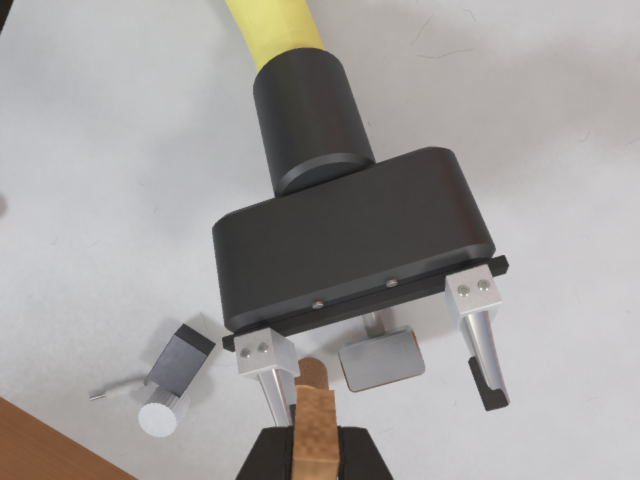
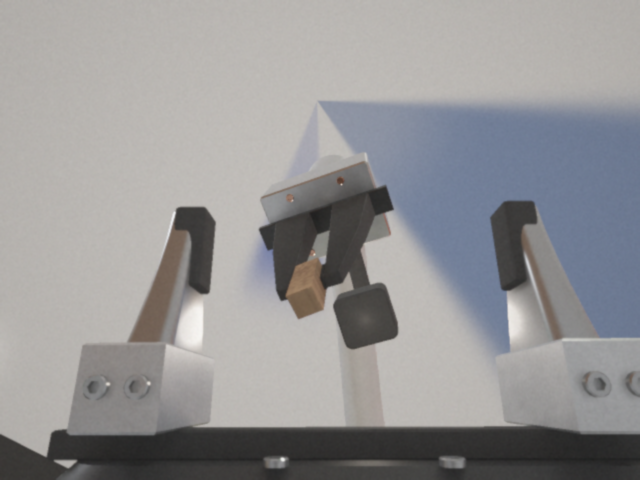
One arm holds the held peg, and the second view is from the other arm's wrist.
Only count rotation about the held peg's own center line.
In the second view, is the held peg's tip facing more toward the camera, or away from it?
toward

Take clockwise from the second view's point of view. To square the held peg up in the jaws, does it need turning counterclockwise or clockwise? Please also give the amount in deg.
clockwise, 5°

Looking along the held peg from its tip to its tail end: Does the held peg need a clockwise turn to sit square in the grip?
yes

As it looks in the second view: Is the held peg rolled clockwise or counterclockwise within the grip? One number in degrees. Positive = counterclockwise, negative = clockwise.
5

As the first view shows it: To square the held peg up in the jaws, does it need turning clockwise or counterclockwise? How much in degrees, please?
counterclockwise, 5°
